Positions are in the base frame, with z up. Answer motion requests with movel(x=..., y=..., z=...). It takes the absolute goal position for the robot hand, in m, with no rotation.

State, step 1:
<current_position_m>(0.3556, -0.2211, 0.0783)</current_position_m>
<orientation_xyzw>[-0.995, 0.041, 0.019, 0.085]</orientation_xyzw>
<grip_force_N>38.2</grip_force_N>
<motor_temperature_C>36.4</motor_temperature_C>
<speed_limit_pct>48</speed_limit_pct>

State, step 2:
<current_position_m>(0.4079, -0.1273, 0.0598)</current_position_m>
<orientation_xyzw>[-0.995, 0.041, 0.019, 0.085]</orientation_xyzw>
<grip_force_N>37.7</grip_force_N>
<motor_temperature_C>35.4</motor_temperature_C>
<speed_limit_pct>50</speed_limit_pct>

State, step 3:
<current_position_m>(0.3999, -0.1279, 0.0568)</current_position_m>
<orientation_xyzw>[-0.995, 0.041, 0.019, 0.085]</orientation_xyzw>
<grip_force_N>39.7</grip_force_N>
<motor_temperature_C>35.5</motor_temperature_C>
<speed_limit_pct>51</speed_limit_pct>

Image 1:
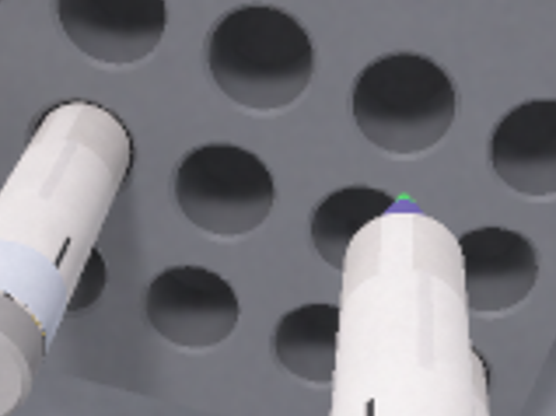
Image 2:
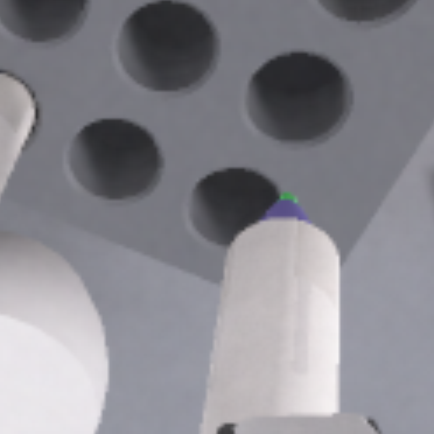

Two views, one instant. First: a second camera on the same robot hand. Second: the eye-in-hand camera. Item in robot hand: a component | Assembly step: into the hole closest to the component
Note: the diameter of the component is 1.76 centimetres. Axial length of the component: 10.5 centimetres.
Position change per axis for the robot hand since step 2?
(-0.0080, -0.0006, -0.0030)
